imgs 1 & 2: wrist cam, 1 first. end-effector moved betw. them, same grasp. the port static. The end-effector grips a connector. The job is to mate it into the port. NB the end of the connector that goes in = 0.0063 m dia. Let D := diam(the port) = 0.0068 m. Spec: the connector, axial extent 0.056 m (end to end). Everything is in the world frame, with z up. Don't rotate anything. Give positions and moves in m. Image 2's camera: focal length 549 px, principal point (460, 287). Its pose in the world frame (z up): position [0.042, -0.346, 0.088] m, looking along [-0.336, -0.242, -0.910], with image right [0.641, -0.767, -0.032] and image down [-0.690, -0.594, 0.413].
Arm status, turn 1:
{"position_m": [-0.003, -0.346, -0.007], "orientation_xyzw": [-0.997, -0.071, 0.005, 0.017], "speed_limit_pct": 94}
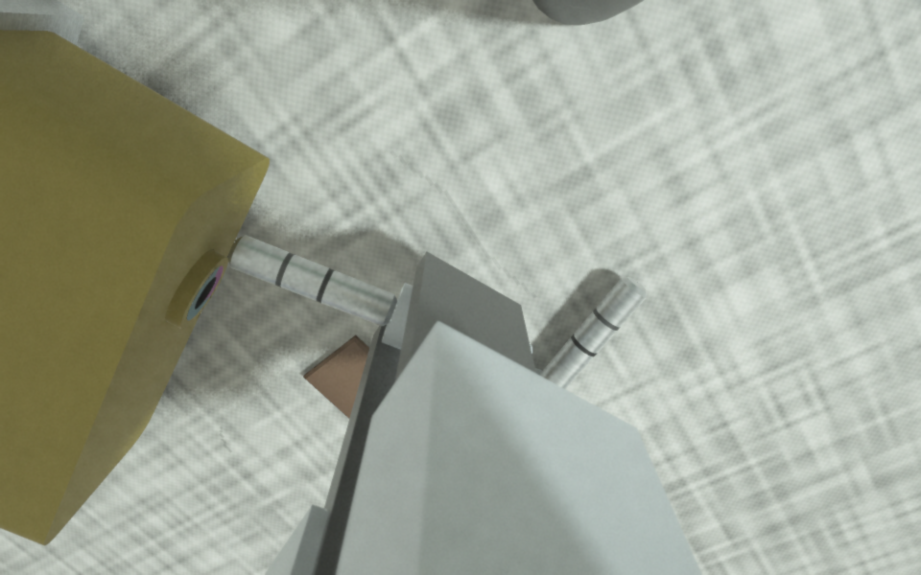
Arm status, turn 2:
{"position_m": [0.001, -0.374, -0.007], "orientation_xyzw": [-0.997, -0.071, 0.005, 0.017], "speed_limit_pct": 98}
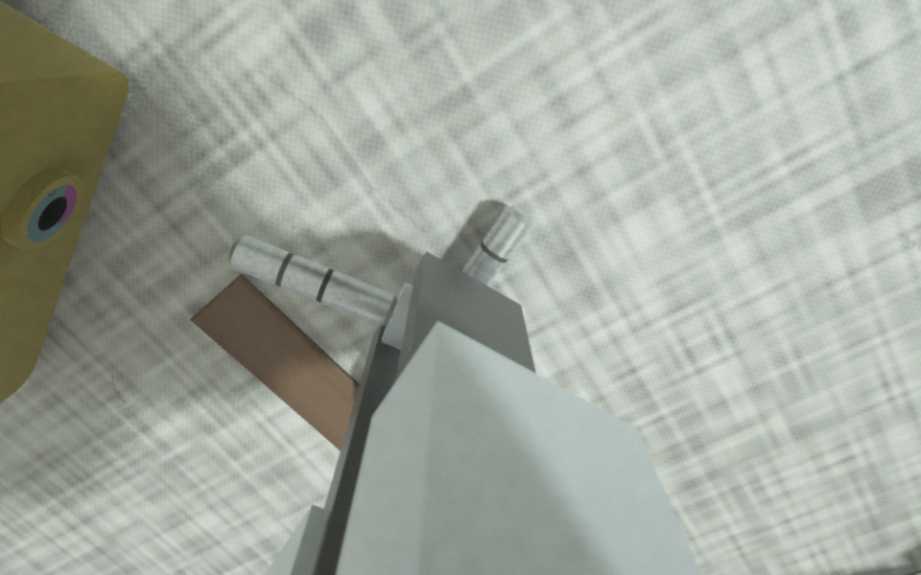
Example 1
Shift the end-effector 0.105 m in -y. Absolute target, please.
[0.001, -0.479, -0.007]

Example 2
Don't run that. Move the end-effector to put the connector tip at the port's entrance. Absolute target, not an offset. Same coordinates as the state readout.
[-0.013, -0.347, -0.006]

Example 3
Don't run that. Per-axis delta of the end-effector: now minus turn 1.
[0.004, -0.028, 0.000]
